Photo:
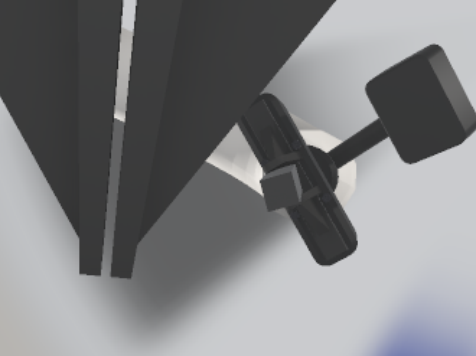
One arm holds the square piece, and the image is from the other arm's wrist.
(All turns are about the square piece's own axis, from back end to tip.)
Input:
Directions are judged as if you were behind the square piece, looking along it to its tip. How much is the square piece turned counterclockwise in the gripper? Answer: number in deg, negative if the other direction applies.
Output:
15
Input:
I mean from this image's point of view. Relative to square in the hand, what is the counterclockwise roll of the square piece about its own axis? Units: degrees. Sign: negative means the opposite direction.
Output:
-15
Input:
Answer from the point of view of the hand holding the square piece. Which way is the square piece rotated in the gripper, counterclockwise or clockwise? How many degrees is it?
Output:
15 deg counterclockwise
